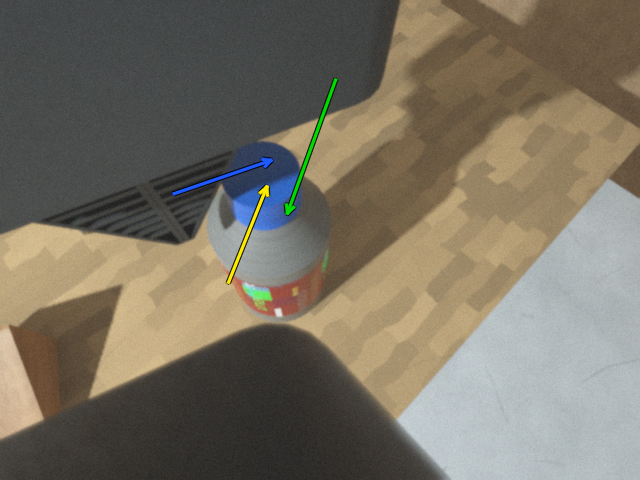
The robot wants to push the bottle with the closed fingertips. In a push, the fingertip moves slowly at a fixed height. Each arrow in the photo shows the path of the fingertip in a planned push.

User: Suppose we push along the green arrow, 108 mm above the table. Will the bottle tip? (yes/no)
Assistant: yes
